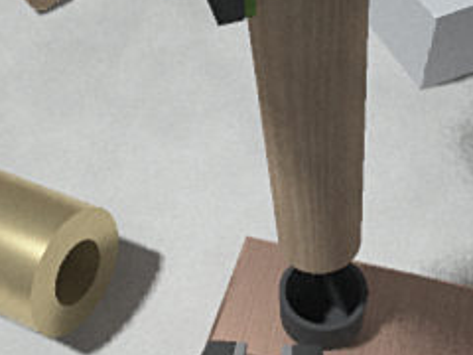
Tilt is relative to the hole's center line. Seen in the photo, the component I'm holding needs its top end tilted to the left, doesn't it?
No
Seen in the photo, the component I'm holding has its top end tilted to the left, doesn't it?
Yes
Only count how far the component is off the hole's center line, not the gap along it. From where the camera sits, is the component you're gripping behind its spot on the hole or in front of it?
Behind
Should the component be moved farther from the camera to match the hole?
No
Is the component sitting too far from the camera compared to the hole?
Yes
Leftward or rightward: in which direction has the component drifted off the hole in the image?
Leftward
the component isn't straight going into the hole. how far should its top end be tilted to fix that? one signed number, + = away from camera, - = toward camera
-6°
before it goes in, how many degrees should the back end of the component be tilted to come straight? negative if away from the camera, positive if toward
+6°
